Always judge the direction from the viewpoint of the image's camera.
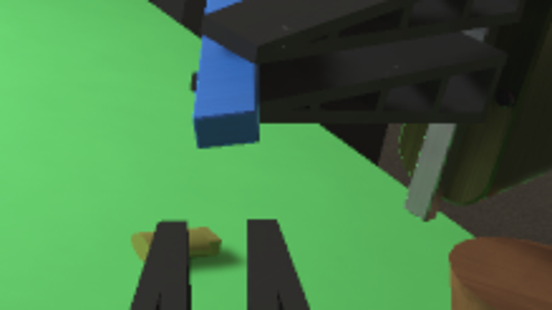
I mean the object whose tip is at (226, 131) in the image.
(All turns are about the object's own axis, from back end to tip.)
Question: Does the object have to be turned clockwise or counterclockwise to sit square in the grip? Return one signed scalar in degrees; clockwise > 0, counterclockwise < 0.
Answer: 18
